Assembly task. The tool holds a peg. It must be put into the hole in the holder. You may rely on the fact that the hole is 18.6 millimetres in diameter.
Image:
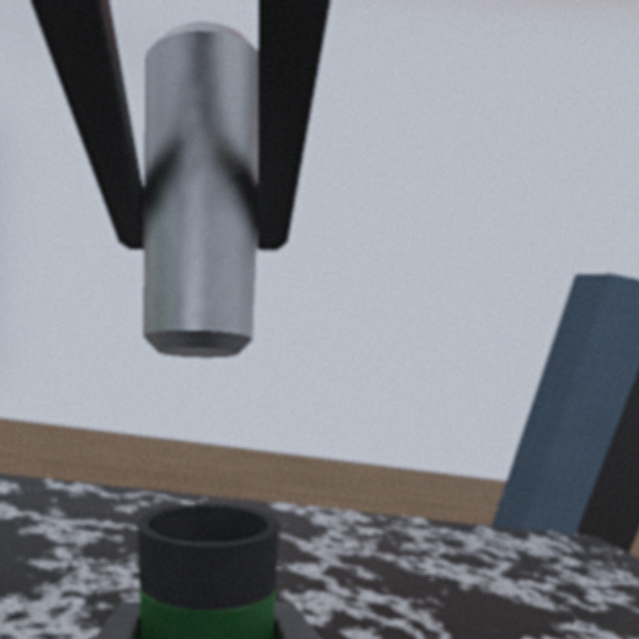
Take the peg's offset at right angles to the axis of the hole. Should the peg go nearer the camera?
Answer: Yes
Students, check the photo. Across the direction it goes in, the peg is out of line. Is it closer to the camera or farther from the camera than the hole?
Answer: Farther
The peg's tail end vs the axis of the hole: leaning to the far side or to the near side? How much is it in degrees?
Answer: 11 degrees to the far side
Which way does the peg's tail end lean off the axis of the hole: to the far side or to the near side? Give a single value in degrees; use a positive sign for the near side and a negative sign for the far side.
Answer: -11
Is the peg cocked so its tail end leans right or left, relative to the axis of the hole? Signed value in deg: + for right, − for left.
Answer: 1
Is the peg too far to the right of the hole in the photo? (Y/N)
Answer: N
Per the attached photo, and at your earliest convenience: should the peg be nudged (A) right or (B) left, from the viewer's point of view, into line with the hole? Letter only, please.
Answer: A
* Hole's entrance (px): (208, 522)
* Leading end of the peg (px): (197, 353)
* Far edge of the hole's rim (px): (207, 506)
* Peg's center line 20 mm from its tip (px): (201, 202)
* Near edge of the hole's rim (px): (208, 542)
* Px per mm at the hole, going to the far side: 1.9
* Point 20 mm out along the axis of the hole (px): (209, 389)
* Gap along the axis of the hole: 25 mm
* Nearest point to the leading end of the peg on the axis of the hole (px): (209, 354)
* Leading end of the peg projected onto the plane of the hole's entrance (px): (197, 517)
